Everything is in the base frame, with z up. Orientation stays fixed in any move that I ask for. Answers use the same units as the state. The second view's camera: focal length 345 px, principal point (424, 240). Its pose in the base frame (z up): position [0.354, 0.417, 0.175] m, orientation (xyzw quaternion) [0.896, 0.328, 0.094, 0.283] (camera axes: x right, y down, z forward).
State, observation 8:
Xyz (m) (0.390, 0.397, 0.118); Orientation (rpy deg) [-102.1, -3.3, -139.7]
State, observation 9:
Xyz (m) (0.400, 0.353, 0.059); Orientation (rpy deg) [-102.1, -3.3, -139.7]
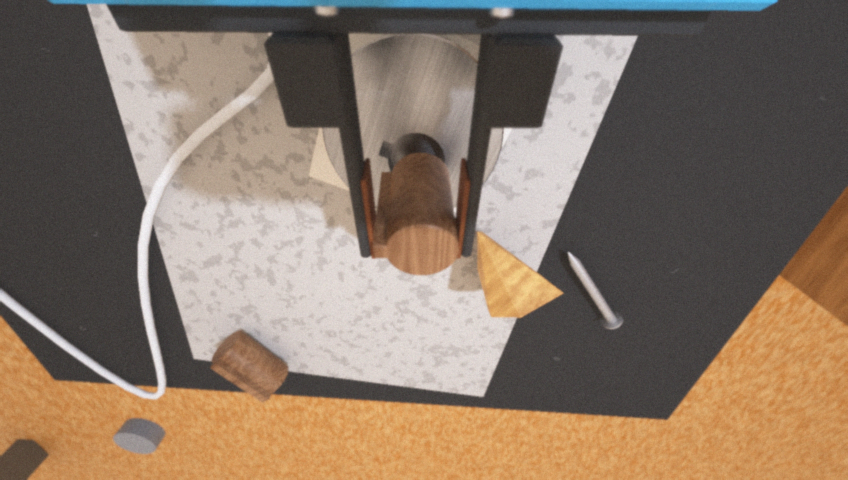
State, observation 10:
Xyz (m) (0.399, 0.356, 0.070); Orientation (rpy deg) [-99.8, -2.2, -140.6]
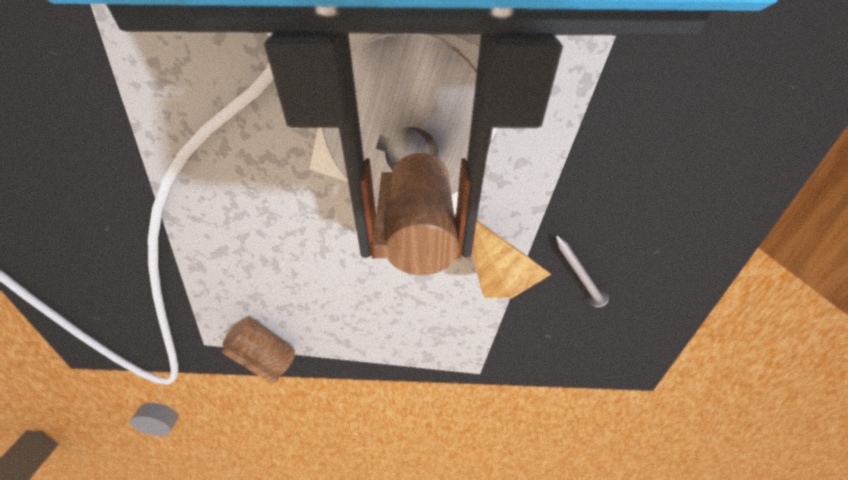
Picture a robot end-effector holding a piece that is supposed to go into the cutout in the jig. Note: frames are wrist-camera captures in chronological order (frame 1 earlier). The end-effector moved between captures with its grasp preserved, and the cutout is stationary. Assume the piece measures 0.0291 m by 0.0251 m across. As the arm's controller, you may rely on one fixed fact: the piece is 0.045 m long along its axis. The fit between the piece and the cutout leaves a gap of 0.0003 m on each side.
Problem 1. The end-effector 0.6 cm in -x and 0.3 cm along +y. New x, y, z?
(0.393, 0.359, 0.070)
